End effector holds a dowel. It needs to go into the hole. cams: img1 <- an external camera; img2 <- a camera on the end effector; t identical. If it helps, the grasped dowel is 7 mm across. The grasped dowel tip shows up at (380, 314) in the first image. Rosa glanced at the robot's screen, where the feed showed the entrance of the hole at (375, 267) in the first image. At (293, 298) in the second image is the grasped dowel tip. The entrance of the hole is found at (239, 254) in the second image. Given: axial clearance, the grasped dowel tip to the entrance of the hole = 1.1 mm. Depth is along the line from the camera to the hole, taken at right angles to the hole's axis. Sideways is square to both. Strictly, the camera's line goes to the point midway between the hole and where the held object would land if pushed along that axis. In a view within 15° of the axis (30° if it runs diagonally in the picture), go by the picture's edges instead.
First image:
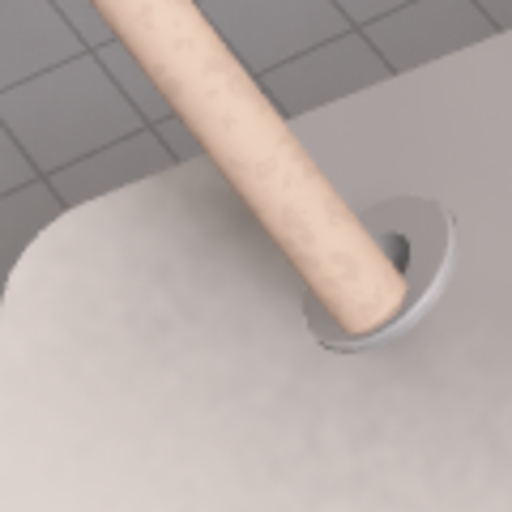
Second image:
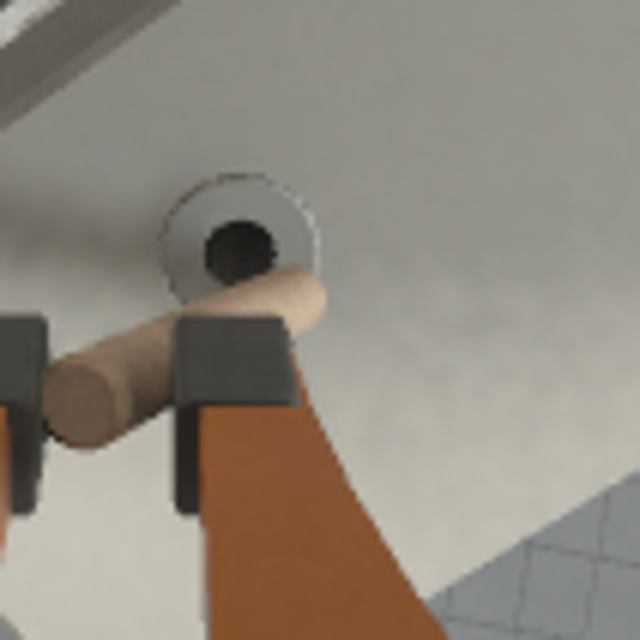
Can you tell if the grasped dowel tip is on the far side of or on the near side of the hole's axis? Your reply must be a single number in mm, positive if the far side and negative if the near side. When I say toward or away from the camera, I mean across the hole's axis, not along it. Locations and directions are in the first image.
-6.6
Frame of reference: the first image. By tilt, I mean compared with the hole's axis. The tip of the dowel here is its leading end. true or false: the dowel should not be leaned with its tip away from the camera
false
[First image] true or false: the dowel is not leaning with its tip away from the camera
true
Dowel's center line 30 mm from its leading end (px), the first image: (178, 51)
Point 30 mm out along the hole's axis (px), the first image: (180, 69)
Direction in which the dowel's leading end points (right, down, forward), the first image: [0.58, 0.80, 0.18]
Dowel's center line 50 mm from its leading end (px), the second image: (147, 369)
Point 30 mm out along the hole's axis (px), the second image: (252, 360)
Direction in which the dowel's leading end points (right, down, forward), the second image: [0.29, -0.15, 0.95]
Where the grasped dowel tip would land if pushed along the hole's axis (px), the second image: (293, 294)
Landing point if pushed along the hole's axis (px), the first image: (387, 321)
